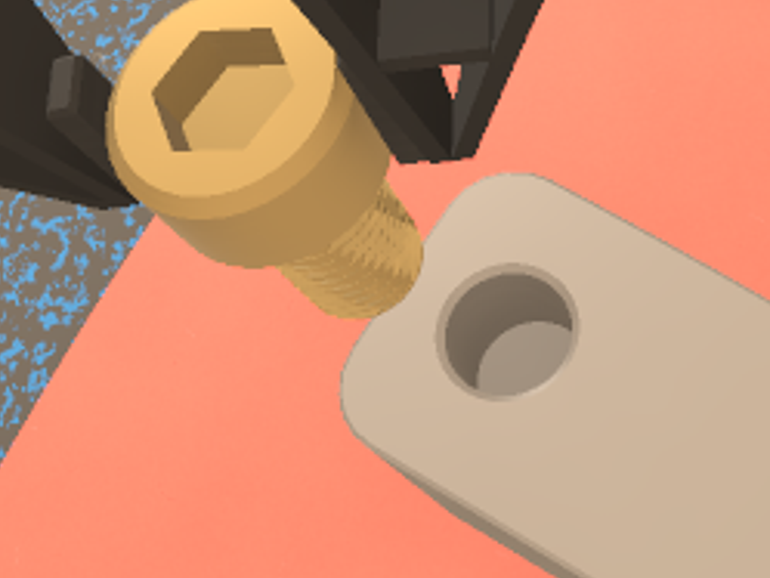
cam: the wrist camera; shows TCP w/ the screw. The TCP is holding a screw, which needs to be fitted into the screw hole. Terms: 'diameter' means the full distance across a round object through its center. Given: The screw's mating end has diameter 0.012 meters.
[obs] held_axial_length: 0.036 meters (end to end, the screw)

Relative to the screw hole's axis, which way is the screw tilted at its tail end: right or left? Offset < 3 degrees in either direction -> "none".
none
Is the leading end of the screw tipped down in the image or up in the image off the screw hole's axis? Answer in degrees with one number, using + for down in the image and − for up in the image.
0
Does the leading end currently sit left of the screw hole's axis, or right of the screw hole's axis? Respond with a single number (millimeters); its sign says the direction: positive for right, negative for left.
-10.3
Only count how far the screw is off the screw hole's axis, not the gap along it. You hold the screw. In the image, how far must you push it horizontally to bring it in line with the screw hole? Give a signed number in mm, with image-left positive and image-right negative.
-10.3 mm
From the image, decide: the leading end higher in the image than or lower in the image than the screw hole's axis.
higher
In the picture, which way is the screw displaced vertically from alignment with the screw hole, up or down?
Up
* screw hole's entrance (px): (506, 331)
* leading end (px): (362, 261)
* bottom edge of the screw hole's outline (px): (504, 393)
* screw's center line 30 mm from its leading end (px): (250, 124)
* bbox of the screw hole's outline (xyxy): [443, 271, 571, 393]
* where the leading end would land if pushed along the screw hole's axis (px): (407, 316)
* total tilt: 0 degrees
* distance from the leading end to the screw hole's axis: 10.5 mm
